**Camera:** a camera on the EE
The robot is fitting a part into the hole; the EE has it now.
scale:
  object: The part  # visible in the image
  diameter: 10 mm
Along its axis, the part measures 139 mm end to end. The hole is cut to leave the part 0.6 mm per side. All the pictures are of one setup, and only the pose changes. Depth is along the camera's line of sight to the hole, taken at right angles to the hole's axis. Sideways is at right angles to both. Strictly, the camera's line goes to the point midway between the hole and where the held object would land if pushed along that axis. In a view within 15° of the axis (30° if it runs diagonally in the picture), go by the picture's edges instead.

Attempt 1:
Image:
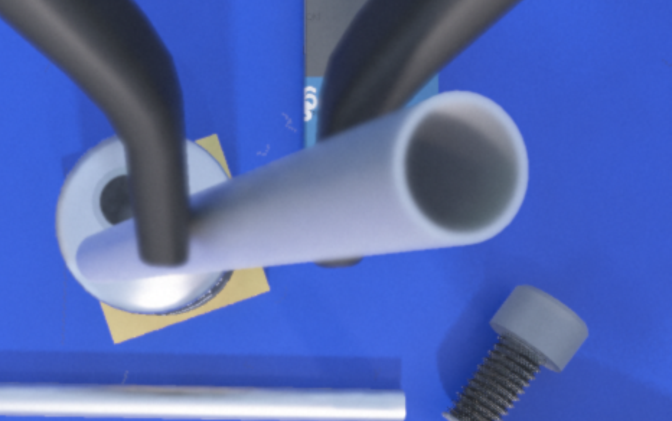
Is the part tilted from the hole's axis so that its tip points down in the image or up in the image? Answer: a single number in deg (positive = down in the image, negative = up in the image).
-1
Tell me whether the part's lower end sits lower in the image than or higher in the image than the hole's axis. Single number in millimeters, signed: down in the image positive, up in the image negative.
+11.8
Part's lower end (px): x=101, y=258

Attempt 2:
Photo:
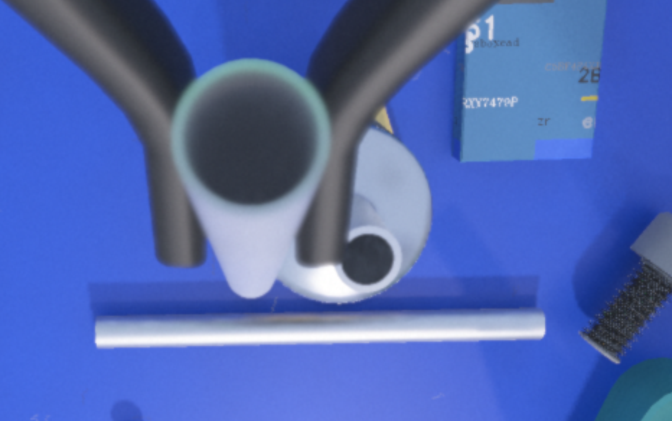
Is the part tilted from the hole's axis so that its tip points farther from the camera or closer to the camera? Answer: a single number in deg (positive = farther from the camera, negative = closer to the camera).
+20
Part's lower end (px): x=250, y=273

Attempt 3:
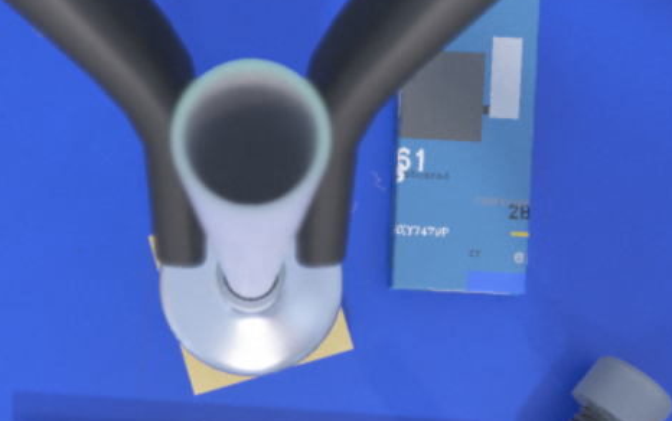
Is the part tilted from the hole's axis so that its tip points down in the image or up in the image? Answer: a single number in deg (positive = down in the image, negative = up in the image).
0
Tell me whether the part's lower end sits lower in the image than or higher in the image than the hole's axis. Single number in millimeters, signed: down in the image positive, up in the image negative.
0.0
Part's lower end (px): x=250, y=273

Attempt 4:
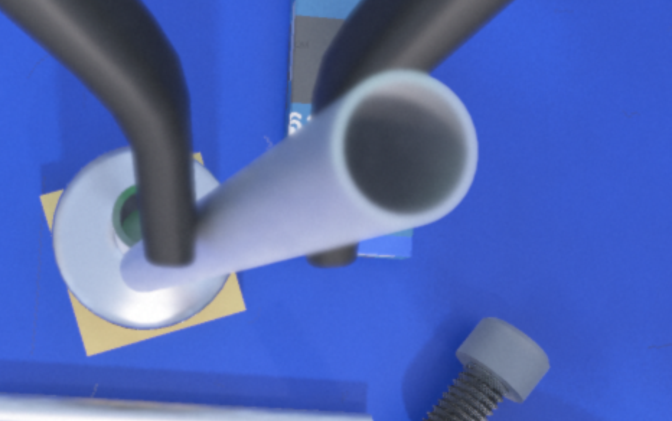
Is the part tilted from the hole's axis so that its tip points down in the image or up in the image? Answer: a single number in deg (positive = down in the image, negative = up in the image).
0
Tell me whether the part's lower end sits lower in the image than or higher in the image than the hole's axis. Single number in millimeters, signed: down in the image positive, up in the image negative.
+10.6
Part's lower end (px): x=144, y=268

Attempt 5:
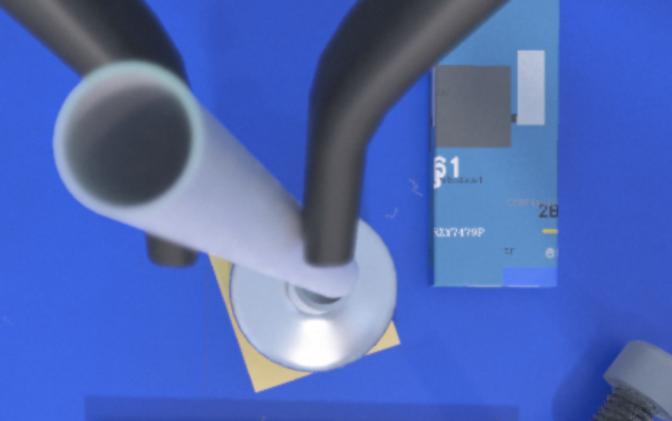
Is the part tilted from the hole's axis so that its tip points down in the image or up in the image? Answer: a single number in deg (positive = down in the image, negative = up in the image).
0
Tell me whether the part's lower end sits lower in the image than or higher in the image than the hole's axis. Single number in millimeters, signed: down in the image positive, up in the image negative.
0.0
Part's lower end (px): x=334, y=272

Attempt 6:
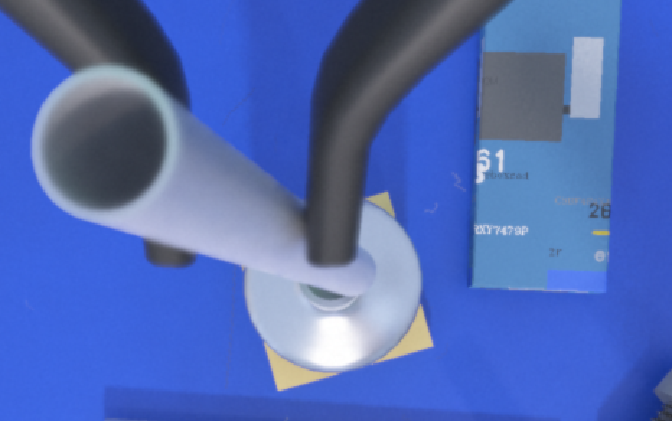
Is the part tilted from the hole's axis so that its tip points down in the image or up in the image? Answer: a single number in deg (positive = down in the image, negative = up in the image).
0
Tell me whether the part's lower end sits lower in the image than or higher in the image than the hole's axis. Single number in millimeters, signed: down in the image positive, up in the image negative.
+0.1
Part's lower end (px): x=351, y=271

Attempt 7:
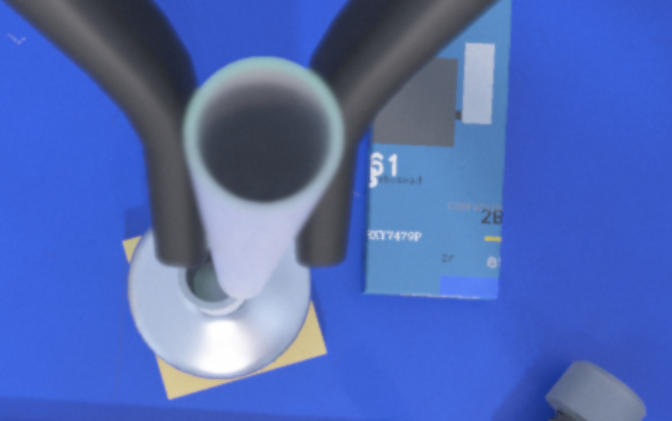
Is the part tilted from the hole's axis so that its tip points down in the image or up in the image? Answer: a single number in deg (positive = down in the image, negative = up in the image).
0
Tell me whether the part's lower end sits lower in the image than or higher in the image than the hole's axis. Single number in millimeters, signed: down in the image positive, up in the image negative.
0.0
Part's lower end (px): x=242, y=274

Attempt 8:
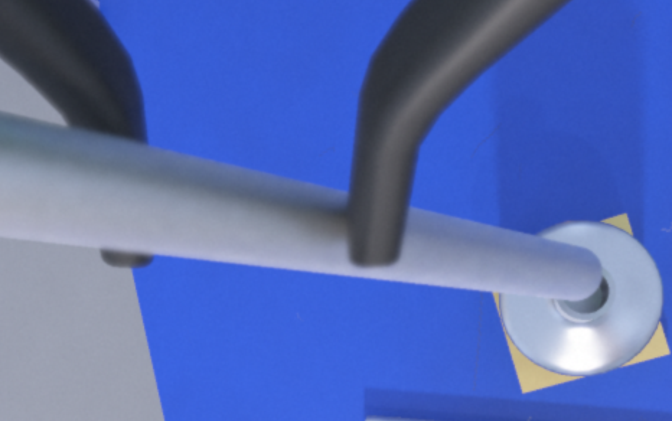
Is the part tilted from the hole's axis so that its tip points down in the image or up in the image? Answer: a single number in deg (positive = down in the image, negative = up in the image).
0
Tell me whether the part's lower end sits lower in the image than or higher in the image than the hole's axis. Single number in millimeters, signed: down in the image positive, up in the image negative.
0.0
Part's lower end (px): x=575, y=273
